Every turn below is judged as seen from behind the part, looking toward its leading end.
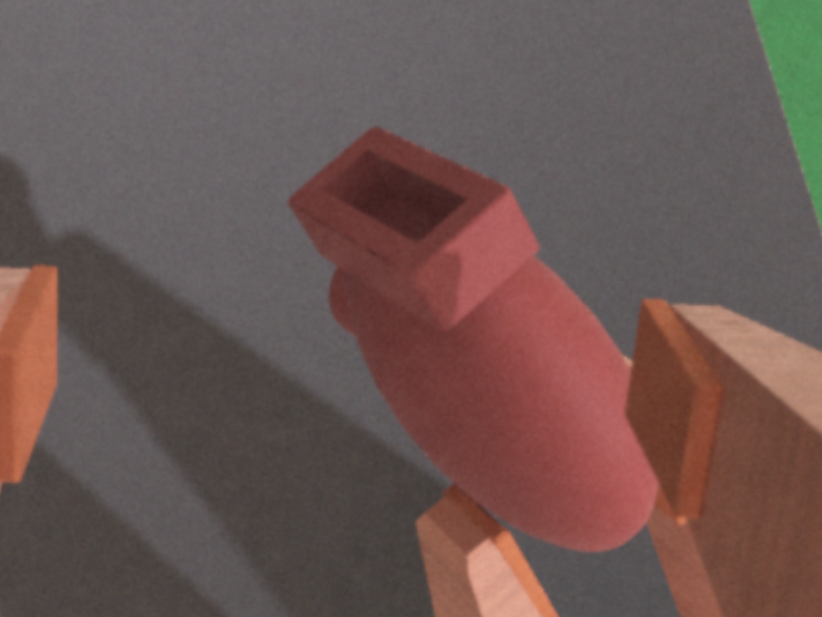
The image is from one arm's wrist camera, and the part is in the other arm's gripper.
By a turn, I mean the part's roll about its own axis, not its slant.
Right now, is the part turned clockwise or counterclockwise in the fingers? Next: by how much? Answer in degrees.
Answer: clockwise, 3 deg
